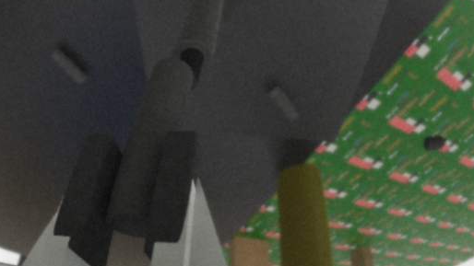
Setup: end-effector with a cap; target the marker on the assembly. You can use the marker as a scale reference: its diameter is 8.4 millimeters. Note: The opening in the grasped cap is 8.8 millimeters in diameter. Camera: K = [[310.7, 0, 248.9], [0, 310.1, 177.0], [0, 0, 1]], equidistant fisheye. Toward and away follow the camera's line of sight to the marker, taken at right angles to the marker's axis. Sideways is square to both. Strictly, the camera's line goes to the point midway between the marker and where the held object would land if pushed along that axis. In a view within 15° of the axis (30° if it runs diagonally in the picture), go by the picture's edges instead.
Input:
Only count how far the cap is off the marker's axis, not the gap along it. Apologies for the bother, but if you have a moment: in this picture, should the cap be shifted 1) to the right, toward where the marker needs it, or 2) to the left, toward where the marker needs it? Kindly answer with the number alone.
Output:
1

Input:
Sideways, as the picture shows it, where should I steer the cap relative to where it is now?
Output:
Further right

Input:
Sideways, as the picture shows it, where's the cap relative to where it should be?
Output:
Too far left

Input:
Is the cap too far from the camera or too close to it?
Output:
Too close to the camera, by 10 mm.

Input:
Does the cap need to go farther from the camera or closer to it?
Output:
Farther from the camera, by 10 mm.

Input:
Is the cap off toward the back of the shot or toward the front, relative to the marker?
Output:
Toward the front

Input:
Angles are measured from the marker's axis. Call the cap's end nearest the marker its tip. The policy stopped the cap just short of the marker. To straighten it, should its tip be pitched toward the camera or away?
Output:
Its tip should be pitched away from the camera.
